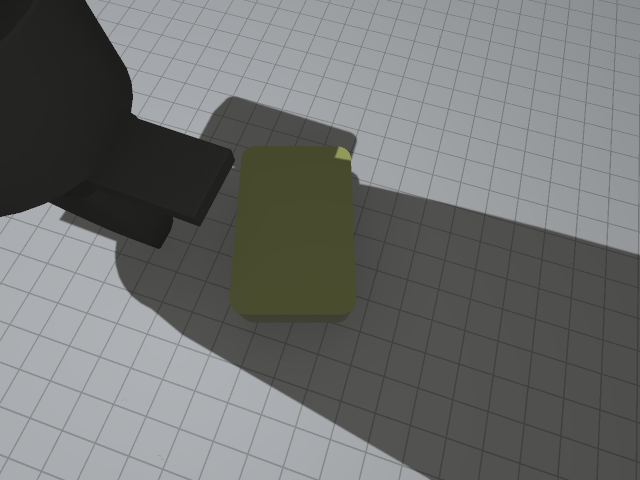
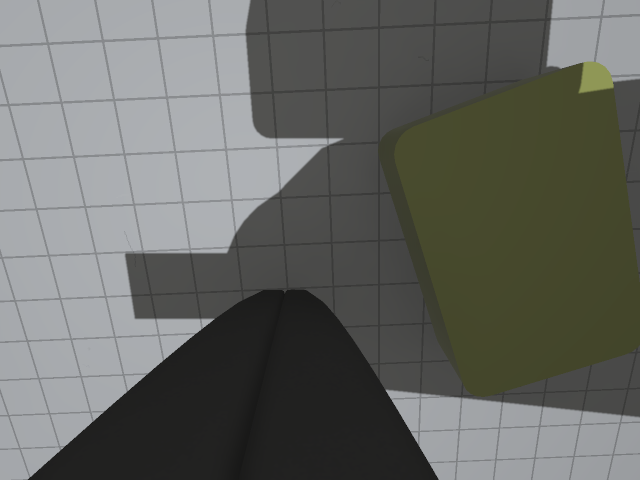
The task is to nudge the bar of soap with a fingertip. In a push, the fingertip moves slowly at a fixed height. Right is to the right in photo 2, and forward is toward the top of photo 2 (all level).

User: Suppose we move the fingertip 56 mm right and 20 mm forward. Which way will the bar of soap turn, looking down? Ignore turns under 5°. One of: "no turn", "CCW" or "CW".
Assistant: no turn
